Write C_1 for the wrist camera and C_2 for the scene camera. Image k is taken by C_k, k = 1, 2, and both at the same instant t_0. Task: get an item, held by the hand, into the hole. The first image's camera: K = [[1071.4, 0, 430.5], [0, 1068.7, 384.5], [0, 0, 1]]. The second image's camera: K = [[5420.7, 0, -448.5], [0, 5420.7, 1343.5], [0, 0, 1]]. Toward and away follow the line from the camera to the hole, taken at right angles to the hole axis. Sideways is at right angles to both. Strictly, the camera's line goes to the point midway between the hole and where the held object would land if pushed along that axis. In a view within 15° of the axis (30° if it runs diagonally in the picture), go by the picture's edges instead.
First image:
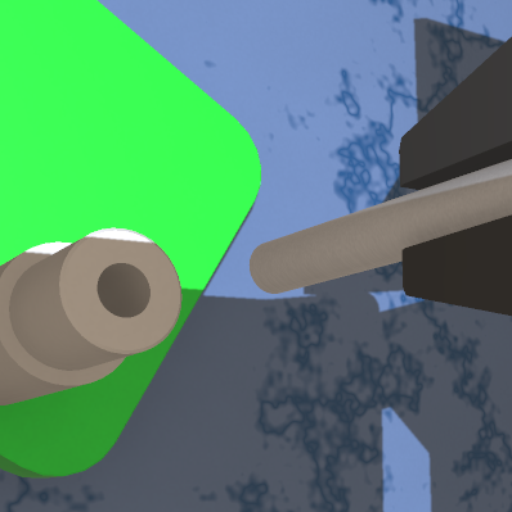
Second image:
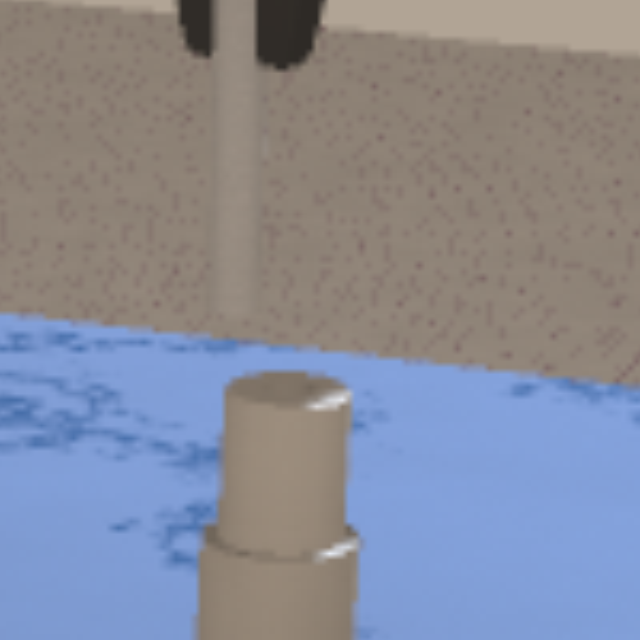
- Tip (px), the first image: [272, 268]
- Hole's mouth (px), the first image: [124, 290]
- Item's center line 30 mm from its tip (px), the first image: [432, 219]
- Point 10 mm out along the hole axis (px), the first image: [160, 275]
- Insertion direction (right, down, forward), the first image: [-0.63, 0.10, 0.77]
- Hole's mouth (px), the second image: [288, 388]
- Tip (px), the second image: [233, 309]
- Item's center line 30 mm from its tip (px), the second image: [239, 52]
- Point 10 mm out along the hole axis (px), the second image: [293, 306]
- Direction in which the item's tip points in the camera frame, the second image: [0.03, 0.90, 0.43]
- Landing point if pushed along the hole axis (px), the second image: [228, 413]
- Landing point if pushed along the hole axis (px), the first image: [221, 286]
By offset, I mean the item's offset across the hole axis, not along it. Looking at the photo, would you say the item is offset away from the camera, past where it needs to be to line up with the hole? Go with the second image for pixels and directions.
No
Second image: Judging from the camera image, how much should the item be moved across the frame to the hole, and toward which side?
7.0 mm toward the right
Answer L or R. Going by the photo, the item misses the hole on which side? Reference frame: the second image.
L
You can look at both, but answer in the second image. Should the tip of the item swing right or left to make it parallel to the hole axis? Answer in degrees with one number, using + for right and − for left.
-1.5
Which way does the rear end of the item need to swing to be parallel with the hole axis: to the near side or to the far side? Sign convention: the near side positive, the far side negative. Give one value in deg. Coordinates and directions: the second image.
0.9
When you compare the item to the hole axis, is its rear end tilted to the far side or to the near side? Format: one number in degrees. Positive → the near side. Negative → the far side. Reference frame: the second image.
-0.9
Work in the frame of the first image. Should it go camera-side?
Yes.
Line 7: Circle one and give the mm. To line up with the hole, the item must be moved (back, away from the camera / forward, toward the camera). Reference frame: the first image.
Forward, toward the camera, 12.5 mm
